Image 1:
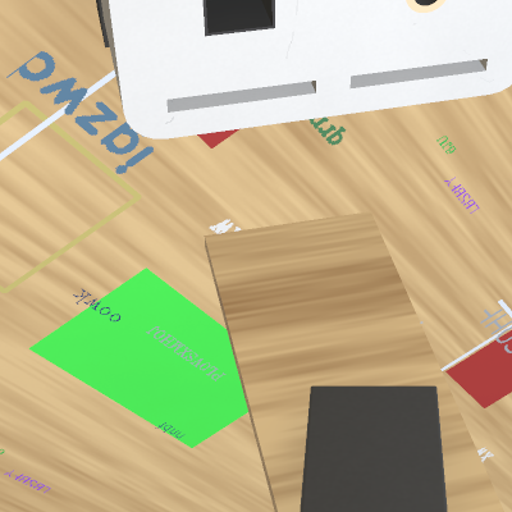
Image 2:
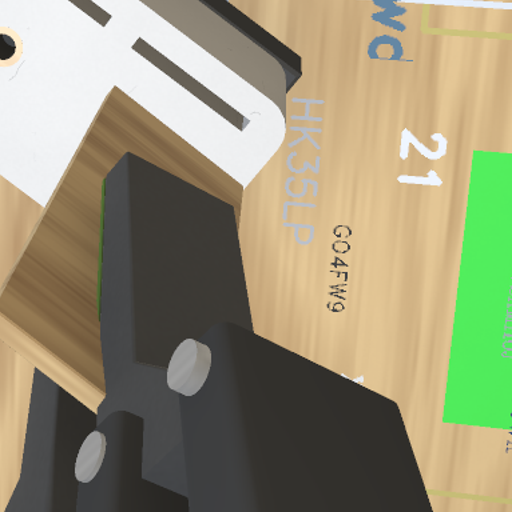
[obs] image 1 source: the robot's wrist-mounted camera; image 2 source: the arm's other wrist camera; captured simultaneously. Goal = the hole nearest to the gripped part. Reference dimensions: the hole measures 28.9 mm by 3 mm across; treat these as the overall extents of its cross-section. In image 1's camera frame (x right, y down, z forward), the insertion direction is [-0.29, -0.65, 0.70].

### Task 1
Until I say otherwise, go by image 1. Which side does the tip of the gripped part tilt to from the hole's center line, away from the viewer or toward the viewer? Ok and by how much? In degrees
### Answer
0°

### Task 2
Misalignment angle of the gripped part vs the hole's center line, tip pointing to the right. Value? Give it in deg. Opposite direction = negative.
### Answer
0

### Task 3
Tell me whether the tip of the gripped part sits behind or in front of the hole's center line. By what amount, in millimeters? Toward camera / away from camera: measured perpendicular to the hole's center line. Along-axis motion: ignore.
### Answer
1.0 mm behind

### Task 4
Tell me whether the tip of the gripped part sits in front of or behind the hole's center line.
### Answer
behind
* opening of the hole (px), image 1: (243, 96)
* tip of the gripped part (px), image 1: (289, 228)
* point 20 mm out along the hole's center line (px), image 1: (265, 160)
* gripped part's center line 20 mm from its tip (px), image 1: (319, 313)
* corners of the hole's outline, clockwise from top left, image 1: (166, 99), (316, 80), (315, 93), (167, 112)
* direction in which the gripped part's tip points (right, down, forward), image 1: [-0.29, -0.65, 0.70]
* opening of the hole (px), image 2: (190, 84)
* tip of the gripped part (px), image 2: (175, 140)
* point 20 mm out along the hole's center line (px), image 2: (181, 114)
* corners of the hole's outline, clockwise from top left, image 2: (139, 36), (250, 121), (241, 131), (130, 47)
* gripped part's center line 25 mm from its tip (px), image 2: (158, 195)
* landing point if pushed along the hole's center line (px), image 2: (193, 80)
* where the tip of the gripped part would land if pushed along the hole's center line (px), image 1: (243, 100)

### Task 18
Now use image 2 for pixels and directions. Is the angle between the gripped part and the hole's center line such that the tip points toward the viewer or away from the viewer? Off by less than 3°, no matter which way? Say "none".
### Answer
none
